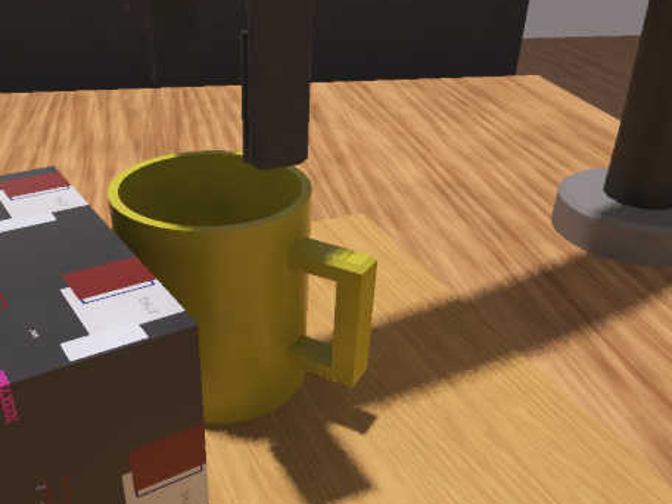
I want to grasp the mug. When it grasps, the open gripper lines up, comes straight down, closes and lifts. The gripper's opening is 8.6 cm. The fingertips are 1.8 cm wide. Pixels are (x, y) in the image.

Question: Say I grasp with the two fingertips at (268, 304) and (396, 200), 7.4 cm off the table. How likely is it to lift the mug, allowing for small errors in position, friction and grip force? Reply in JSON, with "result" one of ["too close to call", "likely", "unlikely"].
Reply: {"result": "unlikely"}
